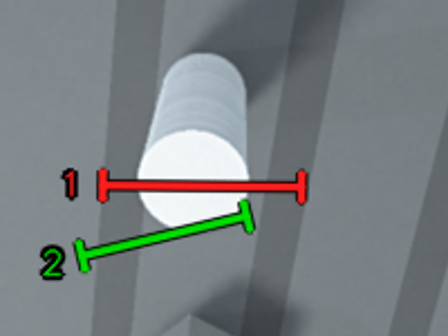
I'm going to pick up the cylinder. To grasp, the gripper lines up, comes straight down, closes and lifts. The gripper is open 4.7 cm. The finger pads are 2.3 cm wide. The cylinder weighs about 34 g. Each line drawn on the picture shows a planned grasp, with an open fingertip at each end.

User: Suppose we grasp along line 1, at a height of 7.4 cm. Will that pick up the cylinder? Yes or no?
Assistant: No
